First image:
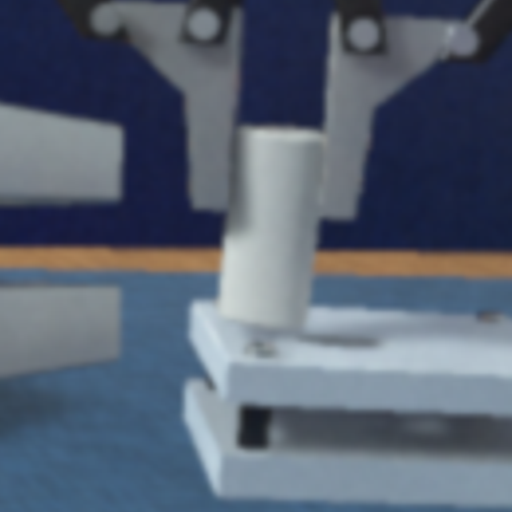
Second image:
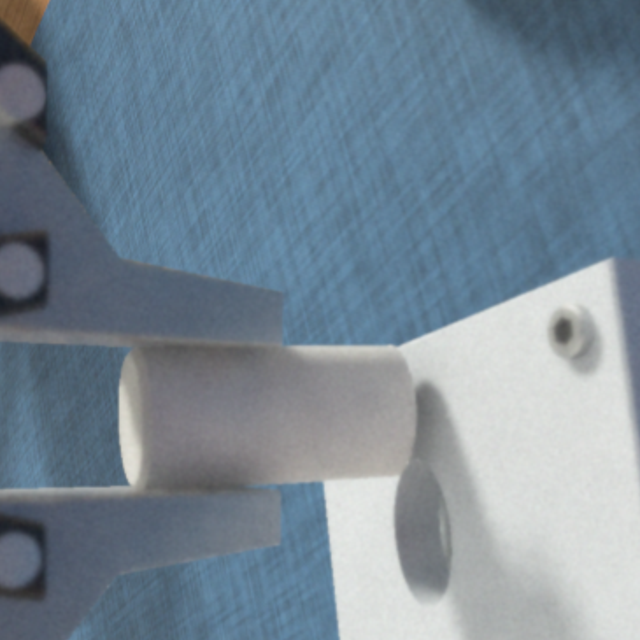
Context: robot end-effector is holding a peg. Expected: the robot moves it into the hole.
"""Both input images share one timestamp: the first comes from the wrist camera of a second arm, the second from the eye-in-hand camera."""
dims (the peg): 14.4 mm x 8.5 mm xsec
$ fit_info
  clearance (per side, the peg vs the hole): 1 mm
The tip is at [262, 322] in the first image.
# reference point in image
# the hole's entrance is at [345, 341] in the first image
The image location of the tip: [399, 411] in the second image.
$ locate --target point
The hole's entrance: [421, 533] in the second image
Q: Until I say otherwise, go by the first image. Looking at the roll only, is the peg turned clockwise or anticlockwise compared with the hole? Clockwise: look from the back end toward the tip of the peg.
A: clockwise

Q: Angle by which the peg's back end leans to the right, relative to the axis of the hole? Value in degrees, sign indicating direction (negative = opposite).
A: +1.5

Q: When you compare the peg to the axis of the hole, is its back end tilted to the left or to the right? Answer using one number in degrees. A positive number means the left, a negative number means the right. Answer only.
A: -1.5

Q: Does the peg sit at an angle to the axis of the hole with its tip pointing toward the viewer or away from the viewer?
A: away
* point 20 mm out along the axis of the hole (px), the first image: [355, 218]
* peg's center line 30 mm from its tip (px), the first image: [281, 136]
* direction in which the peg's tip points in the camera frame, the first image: [-0.09, 0.98, 0.20]
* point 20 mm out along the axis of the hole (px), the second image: [263, 543]
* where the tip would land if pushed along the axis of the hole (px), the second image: [415, 411]
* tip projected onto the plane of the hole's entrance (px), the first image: [261, 336]

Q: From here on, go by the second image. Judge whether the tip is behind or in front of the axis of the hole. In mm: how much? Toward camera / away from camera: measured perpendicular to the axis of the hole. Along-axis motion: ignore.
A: behind, 0.3 mm
